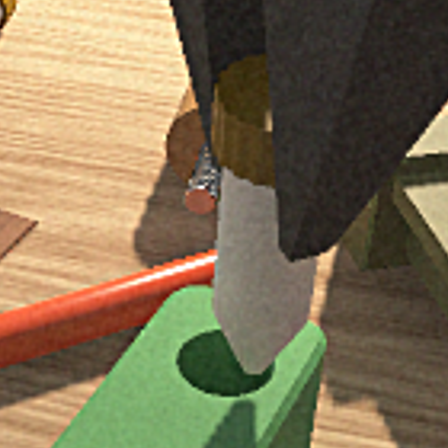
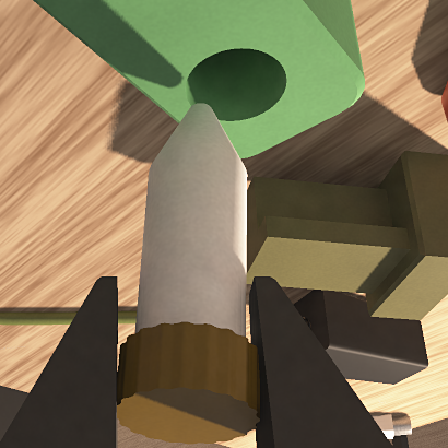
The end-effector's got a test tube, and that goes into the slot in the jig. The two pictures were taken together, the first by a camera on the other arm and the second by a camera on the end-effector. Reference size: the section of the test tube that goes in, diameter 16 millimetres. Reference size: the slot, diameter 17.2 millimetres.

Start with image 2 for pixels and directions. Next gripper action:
Swing the test tube's rear end 4 deg right and 2 deg away from the camera, pivoting on its leading end. Shift the test tube 6.2 mm right and 1.3 mm towards the camera. Then slide it straight in.
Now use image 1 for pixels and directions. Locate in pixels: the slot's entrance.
(225, 362)
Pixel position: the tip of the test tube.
(253, 366)
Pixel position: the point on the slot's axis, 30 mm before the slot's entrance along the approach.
(237, 222)
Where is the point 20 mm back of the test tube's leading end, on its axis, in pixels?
(264, 280)
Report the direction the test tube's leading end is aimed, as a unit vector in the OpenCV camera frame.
[-0.03, 0.73, 0.68]
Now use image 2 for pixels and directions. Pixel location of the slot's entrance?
(235, 86)
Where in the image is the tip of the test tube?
(200, 111)
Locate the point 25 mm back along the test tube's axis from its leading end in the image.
(194, 231)
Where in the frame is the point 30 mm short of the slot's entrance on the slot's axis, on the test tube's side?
(247, 234)
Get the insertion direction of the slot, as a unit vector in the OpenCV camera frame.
[0.00, -0.89, 0.45]
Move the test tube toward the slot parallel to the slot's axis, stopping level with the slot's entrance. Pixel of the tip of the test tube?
(199, 95)
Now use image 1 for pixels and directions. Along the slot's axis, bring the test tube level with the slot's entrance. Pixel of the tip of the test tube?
(252, 381)
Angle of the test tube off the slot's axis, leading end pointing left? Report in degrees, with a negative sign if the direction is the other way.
1
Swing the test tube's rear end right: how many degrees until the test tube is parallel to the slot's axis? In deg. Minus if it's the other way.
-1
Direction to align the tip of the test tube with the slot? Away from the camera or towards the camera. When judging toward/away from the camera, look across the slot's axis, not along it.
away
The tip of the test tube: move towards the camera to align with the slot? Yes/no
no
